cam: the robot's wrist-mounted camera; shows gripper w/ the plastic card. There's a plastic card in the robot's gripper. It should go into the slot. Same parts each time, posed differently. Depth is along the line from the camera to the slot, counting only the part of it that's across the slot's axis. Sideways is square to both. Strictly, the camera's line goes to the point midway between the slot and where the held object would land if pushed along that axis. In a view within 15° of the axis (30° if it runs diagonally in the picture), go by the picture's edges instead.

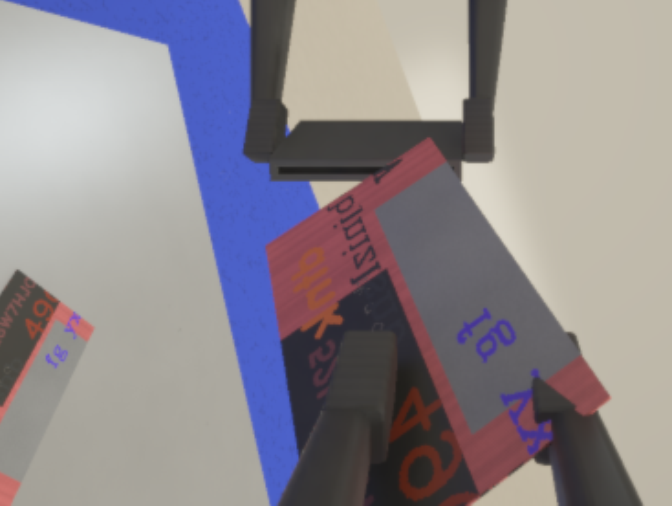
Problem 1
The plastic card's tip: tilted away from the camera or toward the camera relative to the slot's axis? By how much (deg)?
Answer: 1° toward
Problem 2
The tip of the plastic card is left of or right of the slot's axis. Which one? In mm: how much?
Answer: 2 mm left
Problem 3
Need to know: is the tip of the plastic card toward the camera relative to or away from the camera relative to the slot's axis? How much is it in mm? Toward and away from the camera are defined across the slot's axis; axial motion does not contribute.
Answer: 1 mm toward

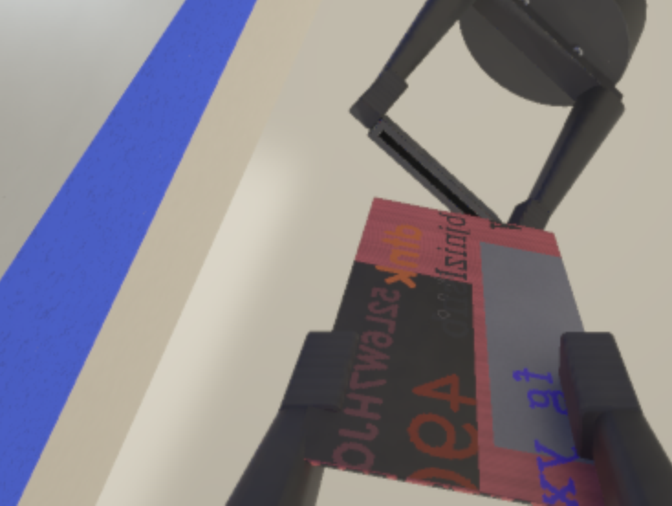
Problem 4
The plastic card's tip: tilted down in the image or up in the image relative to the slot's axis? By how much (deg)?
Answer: 15° up
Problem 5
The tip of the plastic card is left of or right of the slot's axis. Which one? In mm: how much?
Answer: 4 mm right
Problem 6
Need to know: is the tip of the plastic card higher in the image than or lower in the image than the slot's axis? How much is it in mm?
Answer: 4 mm lower

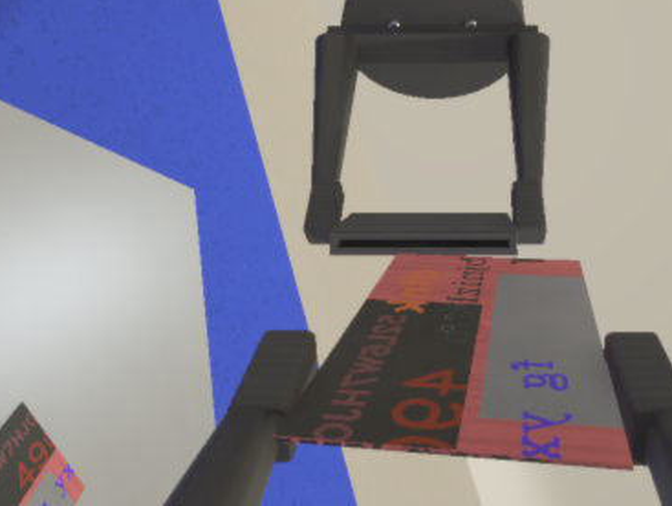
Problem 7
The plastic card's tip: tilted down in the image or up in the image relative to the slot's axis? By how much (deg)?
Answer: 6° up
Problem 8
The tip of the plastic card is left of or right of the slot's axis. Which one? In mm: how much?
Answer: 20 mm right
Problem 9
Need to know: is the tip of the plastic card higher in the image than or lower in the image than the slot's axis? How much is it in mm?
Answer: 1 mm lower

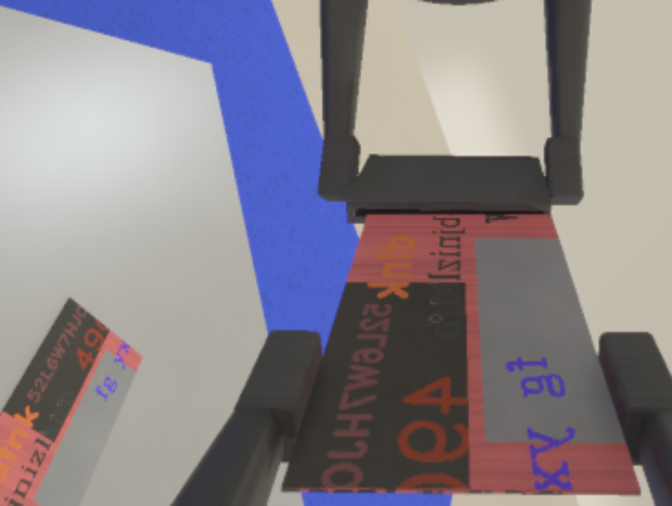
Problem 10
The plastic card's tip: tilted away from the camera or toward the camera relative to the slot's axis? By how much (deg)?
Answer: 1° toward
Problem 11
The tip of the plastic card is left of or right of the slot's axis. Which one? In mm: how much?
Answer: 3 mm right
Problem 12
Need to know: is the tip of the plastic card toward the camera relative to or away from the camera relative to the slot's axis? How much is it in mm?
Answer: 0 mm

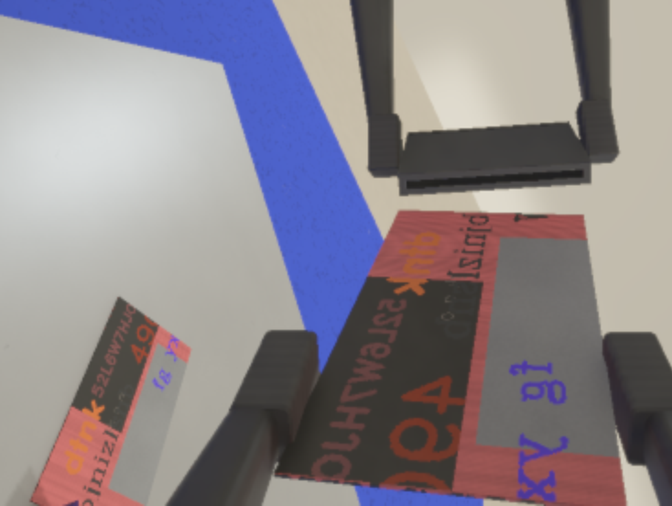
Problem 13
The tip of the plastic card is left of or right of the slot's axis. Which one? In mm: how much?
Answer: 3 mm left
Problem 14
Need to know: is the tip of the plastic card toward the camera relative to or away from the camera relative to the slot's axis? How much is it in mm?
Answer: 4 mm away

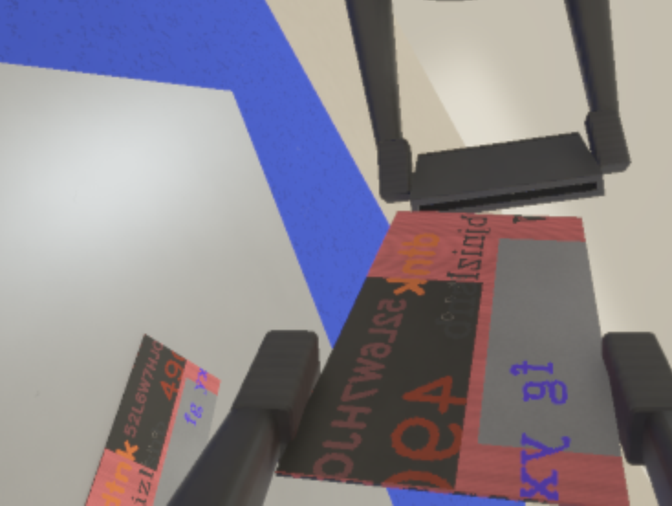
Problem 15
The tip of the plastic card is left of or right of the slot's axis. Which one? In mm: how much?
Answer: 7 mm left
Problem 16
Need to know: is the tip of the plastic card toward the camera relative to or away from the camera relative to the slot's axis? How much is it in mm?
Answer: 1 mm toward
